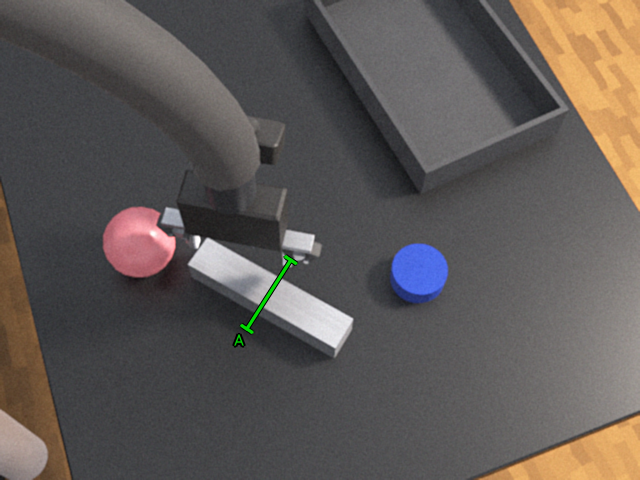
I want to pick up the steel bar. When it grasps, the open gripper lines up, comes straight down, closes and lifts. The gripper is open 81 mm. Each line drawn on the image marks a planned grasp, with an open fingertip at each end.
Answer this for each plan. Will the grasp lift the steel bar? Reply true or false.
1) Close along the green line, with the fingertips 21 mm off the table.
true
